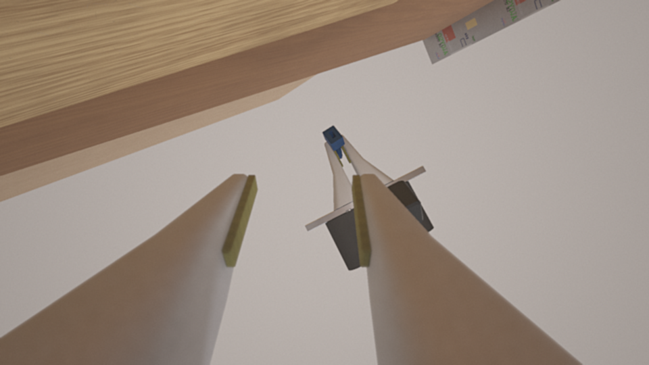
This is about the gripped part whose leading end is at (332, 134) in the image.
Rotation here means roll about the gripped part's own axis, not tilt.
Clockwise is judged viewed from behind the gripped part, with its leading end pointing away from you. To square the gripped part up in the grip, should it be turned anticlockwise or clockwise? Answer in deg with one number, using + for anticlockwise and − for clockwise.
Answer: 7
